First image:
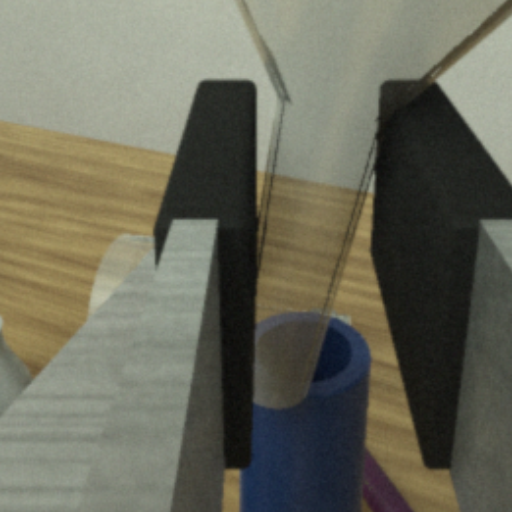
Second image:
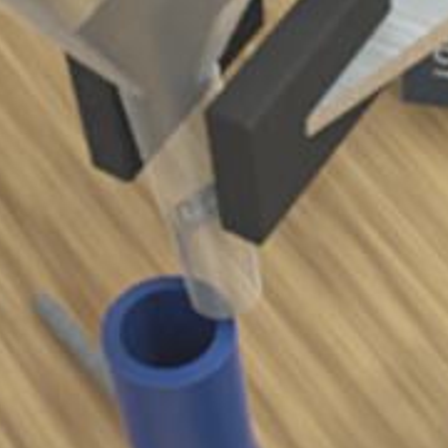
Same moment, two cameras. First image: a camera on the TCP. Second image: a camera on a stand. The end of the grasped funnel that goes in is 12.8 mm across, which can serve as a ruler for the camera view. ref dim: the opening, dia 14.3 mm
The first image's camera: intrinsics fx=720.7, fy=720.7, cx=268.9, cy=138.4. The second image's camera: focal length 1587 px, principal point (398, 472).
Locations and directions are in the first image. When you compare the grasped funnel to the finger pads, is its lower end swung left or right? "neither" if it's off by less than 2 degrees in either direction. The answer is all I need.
left
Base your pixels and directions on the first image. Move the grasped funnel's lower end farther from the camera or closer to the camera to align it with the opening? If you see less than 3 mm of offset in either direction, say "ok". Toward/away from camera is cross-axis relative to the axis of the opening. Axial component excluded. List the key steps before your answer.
The first image: lower end at (272, 379), opening at (303, 349)
The second image: lower end at (226, 293), opening at (168, 328)
Let g be the gap along the axis, d the offset away from the first image's camera, and s the offset to the right in the first image
s ≈ -4.4 mm
In the first image it looks -4.0 mm out along the axis: 0.79 g + 0.62 d + 0.02 s = -4.0
In the second image it looks 3.4 mm out along the axis: 0.57 g - 0.57 d + 0.59 s = 3.4
Solving: g = 1.9 mm, d = -8.7 mm
So: farther
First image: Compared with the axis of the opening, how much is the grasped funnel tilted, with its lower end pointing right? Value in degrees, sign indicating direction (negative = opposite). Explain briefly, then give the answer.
Lower end at (272, 379)
50 mm back along its center line: (350, 29)
If it were straight, that would be at (272, 14)
The difference has a component of 77.1 px right
At about 9.24 px/mm, that's 77.1 / 9.24 = 8.3 mm
Its top leans asin(8.3 / 50) = 10° that way, so its lower end points left
So: -10
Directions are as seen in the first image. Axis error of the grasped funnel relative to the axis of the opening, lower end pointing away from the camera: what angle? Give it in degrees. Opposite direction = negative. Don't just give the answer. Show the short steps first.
If it were straight, the grasped funnel would be seen about 50° from end-on
It's seen about 46° from end-on
Its top leans 50 - 46 = 4° closer to the camera, so its lower end points farther from the camera
So: 4
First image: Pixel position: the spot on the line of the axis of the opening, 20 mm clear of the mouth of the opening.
(306, 230)
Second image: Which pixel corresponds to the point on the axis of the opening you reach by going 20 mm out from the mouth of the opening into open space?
(150, 244)
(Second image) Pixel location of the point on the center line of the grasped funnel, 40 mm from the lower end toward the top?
(167, 73)
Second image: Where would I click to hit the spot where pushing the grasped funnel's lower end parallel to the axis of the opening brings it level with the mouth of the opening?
(227, 300)
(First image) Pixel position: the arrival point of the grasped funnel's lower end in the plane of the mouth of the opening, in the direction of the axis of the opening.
(271, 390)
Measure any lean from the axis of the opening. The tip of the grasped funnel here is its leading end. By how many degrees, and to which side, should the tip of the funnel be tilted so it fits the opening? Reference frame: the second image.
4° to the left
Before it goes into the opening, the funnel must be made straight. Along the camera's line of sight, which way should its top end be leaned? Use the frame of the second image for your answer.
Toward the camera
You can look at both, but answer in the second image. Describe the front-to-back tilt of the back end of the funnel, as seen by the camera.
Leaning away from the camera
